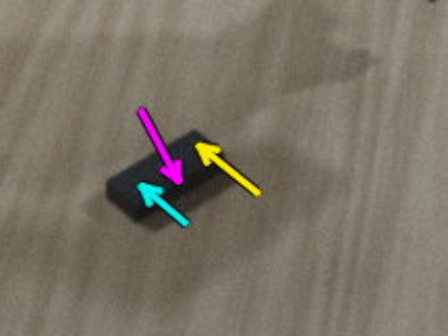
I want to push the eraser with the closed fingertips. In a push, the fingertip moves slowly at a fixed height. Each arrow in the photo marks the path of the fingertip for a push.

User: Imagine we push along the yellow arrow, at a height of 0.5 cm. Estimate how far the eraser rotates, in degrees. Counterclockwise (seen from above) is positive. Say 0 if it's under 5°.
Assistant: 36
